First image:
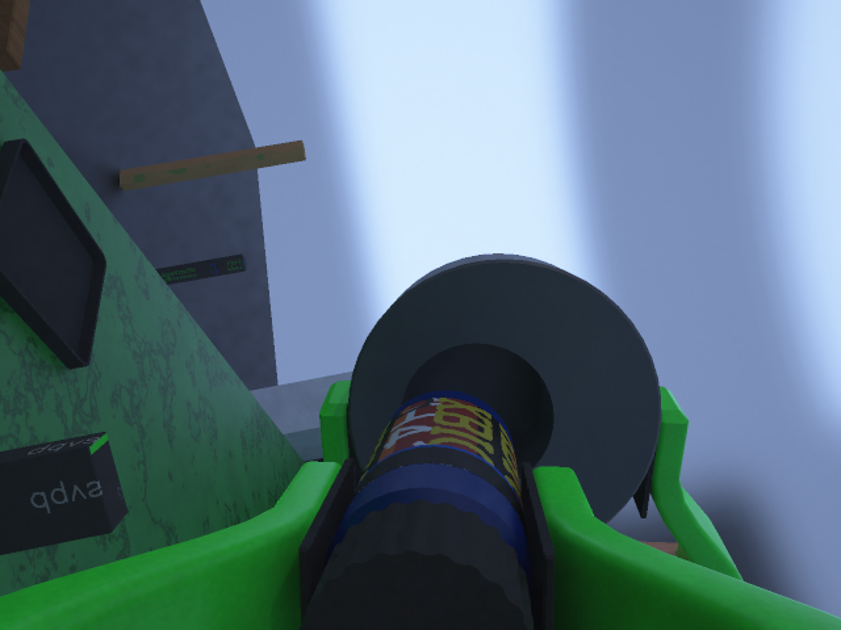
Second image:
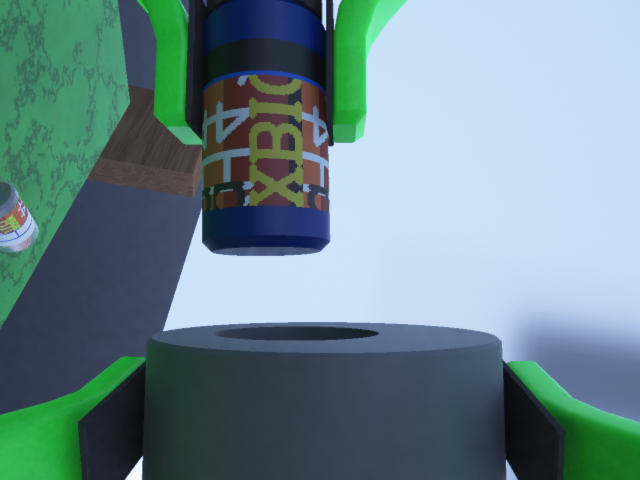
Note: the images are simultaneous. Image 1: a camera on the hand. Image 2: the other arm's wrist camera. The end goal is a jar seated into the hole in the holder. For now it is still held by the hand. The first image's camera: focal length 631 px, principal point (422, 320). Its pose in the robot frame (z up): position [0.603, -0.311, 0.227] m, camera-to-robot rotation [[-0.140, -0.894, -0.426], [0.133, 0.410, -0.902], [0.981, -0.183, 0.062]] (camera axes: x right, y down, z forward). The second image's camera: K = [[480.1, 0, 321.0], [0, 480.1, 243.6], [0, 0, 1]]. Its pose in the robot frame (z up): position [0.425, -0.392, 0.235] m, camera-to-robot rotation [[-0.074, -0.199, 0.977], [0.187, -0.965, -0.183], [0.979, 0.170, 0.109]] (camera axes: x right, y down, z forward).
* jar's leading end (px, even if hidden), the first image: (446, 452)
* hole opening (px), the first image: (476, 418)
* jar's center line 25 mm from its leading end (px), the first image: (438, 507)
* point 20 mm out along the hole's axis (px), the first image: (478, 449)
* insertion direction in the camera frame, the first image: [0.07, -0.15, 0.99]
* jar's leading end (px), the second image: (267, 252)
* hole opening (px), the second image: (296, 332)
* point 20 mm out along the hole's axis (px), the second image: (297, 238)
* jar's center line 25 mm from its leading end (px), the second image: (266, 137)
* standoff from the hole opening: 17 mm
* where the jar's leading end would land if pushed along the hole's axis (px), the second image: (265, 332)
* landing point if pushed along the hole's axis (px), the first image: (448, 425)

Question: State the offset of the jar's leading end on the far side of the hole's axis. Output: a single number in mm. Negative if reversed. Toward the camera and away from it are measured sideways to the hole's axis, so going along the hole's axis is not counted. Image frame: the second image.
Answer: -1

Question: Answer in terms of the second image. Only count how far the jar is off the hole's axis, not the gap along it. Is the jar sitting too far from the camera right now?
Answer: No

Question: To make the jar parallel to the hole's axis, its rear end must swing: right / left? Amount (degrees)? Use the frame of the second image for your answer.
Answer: 1.3 deg right

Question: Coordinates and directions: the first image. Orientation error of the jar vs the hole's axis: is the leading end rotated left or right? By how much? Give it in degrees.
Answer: 1.3 deg right

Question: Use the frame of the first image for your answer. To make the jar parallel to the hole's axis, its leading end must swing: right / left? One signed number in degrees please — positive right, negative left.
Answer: -1.3
